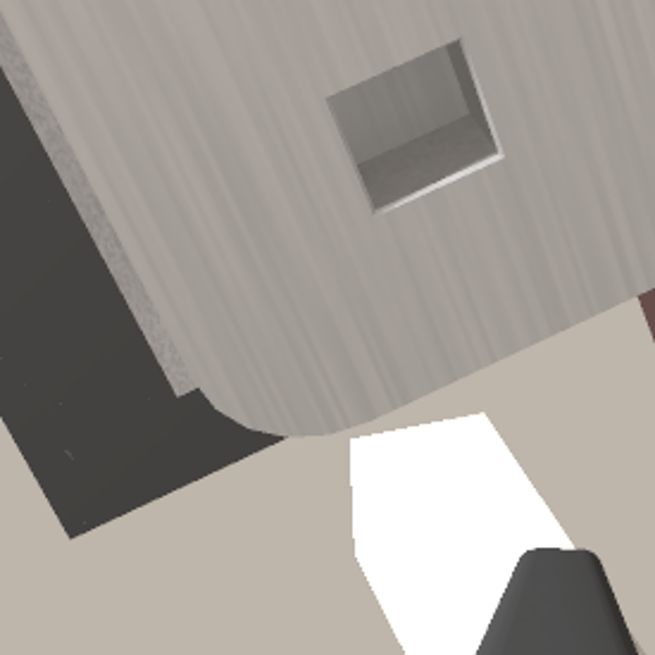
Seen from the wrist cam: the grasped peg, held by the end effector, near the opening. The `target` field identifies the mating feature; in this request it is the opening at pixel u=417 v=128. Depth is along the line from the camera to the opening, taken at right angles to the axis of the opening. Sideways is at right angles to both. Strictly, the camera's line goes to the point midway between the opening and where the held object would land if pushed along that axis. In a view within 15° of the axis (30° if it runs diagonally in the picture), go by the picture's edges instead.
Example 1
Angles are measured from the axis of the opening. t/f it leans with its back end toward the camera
true

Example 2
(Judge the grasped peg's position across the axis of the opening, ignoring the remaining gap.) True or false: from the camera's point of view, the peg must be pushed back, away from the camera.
False

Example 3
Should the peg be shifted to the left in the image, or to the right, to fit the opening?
It should be shifted to the right.

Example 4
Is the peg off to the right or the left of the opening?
It's off to the left.

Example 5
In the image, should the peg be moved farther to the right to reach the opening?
Yes

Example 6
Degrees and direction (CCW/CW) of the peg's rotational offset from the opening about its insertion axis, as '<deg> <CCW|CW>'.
19 CW

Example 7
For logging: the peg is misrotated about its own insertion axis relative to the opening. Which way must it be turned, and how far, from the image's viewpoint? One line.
counterclockwise 19 degrees

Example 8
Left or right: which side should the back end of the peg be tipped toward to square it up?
Left
